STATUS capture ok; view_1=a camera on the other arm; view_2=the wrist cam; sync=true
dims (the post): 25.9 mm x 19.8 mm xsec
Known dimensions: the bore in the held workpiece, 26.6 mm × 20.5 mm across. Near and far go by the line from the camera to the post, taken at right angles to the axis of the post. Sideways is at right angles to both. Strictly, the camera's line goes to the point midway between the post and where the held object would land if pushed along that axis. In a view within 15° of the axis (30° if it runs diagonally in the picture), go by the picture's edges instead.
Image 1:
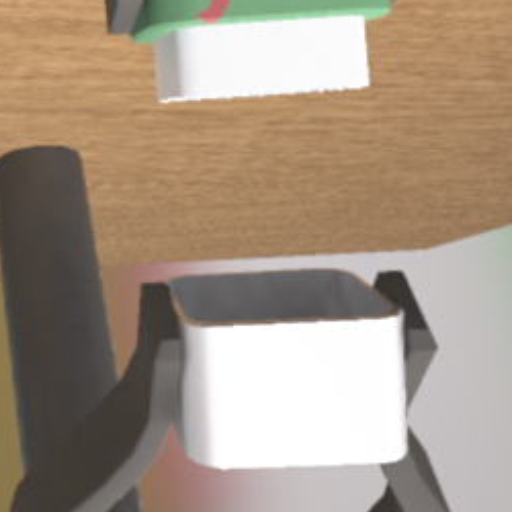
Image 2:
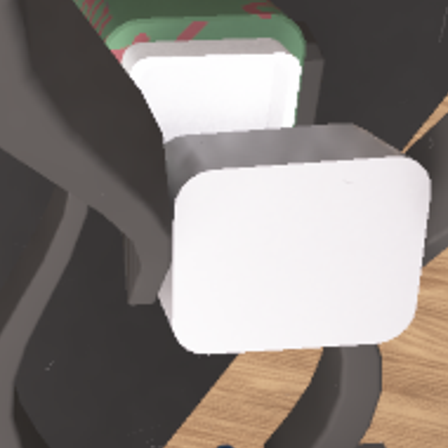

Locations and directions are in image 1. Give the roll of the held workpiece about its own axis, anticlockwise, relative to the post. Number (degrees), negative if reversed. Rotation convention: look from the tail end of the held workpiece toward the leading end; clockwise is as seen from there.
3
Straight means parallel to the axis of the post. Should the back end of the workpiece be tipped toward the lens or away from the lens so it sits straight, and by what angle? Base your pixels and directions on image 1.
Toward the lens, 7°
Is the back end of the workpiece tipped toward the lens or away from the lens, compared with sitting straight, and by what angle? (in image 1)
Away from the lens, 7°
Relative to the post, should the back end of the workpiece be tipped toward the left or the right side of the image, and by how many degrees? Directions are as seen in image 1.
Toward the right side, 2 degrees
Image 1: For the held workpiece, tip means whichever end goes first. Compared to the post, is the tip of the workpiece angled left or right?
Right.
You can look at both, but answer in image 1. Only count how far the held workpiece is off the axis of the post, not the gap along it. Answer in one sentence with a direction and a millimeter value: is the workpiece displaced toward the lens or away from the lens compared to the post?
It is displaced 4 mm toward the lens.
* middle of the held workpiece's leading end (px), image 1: (271, 293)
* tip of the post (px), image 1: (256, 94)
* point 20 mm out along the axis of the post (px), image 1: (267, 230)
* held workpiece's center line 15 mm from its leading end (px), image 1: (276, 396)
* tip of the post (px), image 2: (210, 120)
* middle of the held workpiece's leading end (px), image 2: (258, 214)
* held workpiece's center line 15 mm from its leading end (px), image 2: (288, 249)
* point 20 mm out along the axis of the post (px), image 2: (238, 165)
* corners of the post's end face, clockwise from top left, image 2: (130, 58), (303, 52), (285, 178), (123, 183)
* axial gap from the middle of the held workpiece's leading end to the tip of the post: 28 mm
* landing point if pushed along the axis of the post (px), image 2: (216, 144)
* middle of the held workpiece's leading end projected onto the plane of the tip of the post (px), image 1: (255, 93)
